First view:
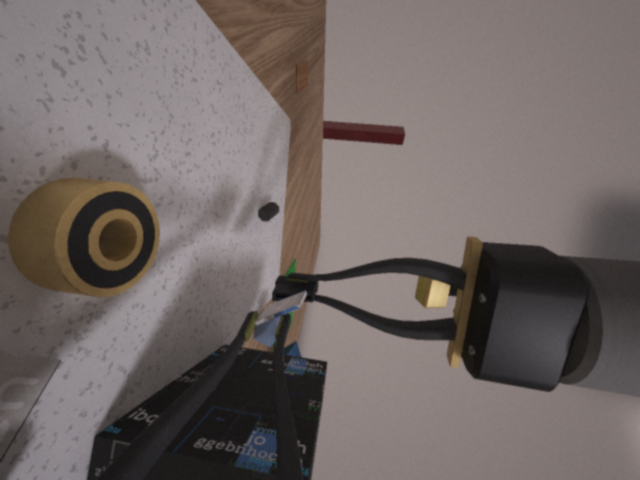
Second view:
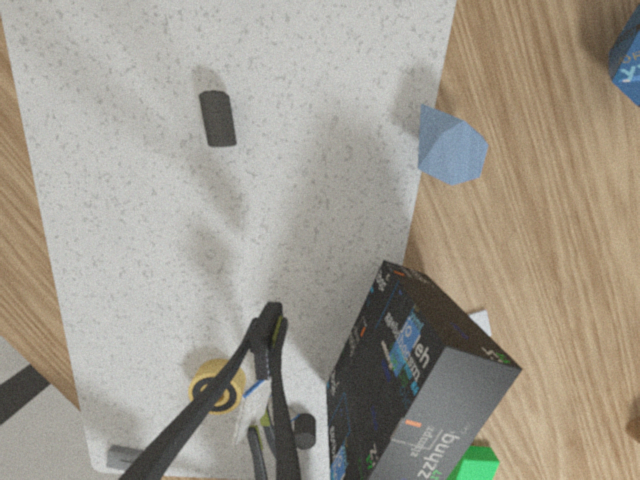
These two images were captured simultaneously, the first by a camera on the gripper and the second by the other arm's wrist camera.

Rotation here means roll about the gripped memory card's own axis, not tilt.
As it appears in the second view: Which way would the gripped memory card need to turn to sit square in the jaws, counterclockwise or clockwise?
counterclockwise

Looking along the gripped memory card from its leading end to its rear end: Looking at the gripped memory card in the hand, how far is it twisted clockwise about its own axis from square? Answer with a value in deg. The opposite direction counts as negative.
23

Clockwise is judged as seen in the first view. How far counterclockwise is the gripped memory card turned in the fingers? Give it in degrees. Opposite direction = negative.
23

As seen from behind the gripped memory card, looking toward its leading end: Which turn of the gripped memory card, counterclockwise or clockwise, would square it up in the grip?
clockwise
